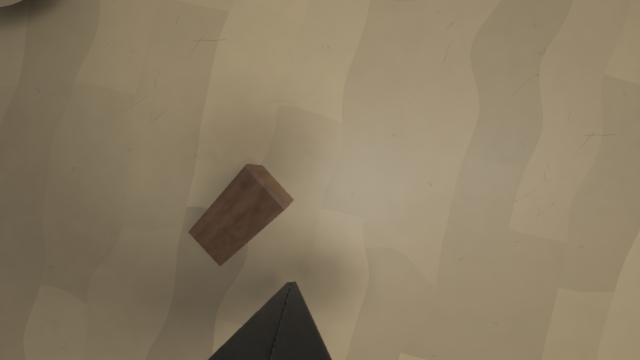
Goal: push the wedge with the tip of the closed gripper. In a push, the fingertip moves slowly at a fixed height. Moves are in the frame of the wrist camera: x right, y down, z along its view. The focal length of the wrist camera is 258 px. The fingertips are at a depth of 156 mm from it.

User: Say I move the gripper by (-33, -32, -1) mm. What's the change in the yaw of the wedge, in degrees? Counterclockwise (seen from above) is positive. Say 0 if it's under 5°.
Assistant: -20
